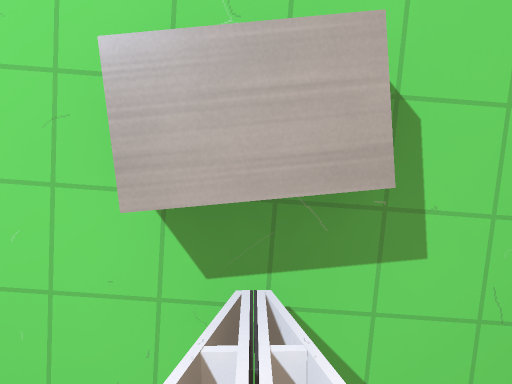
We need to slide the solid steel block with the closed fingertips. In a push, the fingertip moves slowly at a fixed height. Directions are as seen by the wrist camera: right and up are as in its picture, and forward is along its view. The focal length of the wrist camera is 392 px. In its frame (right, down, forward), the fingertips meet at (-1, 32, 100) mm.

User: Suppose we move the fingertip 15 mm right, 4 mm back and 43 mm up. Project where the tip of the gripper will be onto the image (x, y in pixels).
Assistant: (316, 147)

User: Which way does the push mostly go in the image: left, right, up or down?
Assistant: up

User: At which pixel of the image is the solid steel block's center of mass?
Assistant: (250, 118)

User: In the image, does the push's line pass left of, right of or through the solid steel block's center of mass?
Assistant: Right of it

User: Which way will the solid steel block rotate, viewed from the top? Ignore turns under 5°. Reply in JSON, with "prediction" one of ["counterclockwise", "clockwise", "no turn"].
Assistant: {"prediction": "counterclockwise"}
